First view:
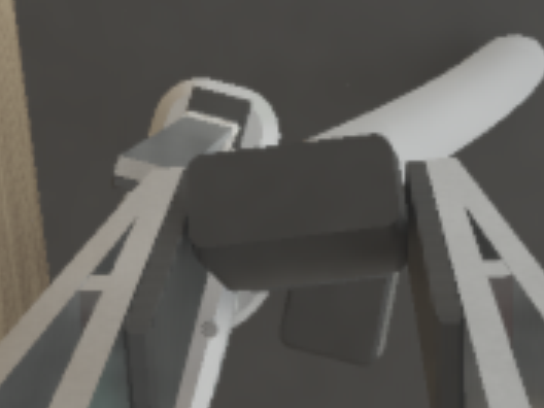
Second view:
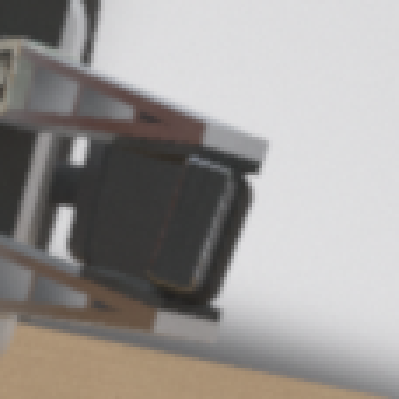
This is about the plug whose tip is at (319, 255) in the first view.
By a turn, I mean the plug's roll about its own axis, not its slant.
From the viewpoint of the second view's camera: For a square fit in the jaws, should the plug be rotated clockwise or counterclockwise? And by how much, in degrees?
4 deg counterclockwise
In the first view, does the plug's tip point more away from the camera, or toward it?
Away
